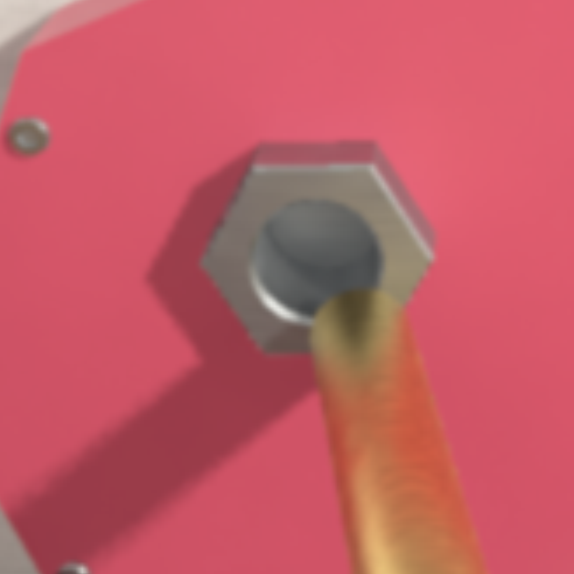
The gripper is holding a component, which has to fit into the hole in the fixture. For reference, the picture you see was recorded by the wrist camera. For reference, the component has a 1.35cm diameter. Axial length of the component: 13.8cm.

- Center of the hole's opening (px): (316, 262)
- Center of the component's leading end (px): (360, 335)
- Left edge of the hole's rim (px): (254, 253)
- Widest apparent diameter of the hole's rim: 126 px
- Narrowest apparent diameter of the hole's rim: 116 px
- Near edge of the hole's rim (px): (324, 204)
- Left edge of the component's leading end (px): (310, 331)
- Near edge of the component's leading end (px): (367, 288)
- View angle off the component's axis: 26°
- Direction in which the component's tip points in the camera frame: [-0.15, -0.28, 0.95]
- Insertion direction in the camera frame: [0.00, -0.29, 0.96]
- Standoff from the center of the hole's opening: 1 mm
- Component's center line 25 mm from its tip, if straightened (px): (350, 427)
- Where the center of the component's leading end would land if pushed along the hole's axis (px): (361, 331)

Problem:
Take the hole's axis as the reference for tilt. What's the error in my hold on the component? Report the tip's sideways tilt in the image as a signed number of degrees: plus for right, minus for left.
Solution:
-9°

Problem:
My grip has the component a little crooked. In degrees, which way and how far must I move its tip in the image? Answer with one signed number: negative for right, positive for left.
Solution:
-9°

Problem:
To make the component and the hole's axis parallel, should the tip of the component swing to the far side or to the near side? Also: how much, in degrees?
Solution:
2° to the near side

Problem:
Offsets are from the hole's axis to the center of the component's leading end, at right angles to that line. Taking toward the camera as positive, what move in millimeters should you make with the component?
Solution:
9 mm

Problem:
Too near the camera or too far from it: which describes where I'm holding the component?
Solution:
Too far from it.
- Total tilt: 9°
